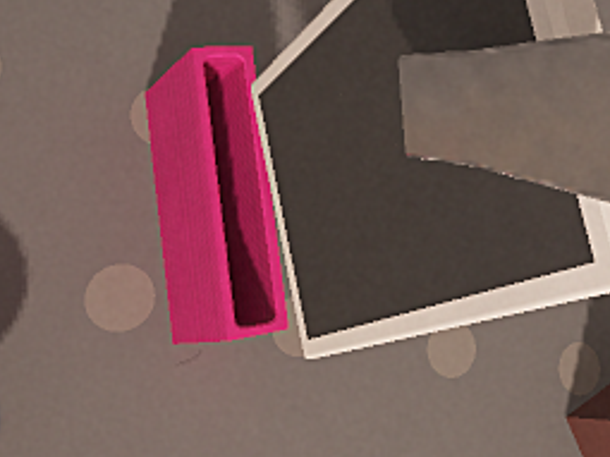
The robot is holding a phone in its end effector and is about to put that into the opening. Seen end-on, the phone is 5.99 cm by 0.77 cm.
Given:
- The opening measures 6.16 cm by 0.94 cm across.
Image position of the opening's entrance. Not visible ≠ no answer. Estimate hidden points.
(240, 187)
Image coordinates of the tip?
(292, 216)
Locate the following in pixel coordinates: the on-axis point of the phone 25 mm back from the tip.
(334, 190)
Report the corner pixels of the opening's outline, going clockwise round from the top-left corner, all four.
(203, 56), (243, 55), (278, 320), (236, 328)
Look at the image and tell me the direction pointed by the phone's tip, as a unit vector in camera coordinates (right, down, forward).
[-0.52, 0.30, 0.80]
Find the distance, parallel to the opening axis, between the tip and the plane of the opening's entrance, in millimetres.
17.0 mm
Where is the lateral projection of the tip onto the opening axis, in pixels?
(265, 175)
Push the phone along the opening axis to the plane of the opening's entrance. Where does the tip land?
(265, 225)
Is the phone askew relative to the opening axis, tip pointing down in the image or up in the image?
down
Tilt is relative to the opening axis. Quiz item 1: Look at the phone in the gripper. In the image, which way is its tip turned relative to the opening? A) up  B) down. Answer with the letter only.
B
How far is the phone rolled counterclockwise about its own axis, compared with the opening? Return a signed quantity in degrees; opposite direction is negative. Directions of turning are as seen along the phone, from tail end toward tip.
+2
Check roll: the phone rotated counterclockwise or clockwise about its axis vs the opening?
counterclockwise
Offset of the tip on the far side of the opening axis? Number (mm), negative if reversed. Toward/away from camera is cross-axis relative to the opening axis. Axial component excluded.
+2.1
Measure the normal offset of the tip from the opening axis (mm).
10.3
